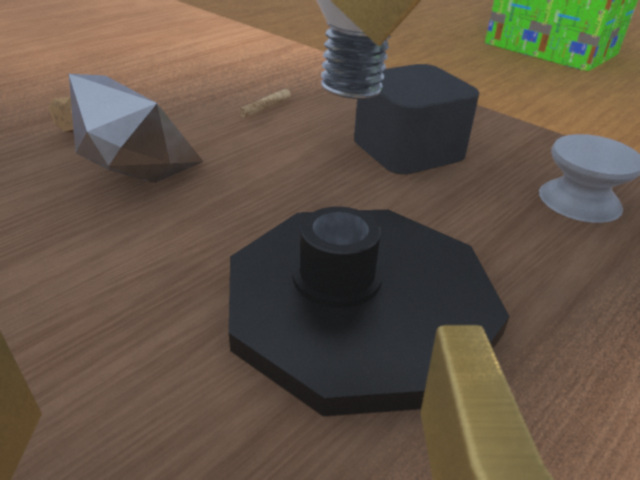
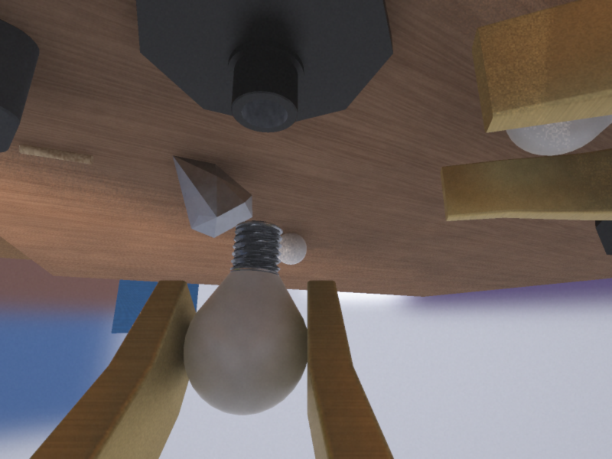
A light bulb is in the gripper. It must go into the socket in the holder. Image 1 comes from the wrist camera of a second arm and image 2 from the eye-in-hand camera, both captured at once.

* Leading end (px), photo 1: (350, 88)
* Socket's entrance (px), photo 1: (340, 227)
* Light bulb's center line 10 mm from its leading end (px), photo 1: (356, 42)
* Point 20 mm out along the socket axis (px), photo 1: (345, 161)
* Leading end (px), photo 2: (259, 228)
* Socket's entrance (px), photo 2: (264, 114)
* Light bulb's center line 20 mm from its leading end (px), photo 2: (252, 297)
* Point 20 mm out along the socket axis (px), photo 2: (262, 170)
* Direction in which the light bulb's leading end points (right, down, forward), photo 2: [0.04, -0.94, 0.33]
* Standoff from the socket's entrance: 38 mm
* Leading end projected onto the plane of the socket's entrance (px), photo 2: (264, 114)
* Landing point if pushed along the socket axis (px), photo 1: (340, 227)

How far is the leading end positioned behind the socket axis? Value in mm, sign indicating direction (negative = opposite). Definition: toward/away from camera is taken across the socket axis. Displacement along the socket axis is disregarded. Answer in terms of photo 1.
0

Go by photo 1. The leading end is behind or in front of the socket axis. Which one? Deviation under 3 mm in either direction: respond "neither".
neither

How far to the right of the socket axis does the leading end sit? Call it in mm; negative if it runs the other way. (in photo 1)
0

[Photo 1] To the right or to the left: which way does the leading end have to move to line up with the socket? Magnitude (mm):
0 mm

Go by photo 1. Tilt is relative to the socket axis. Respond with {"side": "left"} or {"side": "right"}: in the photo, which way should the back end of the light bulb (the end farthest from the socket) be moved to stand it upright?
{"side": "left"}

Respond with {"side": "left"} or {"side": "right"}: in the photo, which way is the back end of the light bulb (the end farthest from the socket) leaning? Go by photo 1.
{"side": "right"}
